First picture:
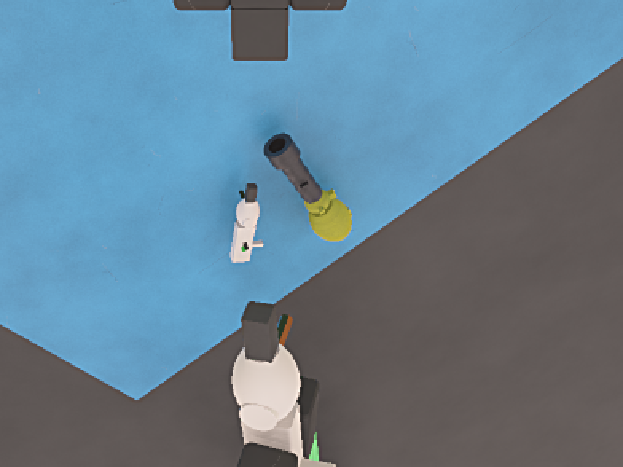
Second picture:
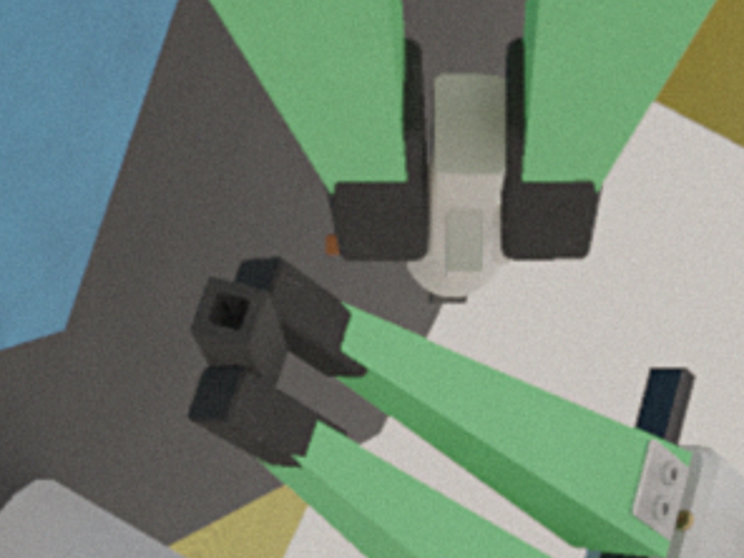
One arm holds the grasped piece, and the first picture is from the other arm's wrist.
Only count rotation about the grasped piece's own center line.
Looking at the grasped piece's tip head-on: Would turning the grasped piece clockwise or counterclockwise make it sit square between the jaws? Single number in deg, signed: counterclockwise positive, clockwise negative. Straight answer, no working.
0
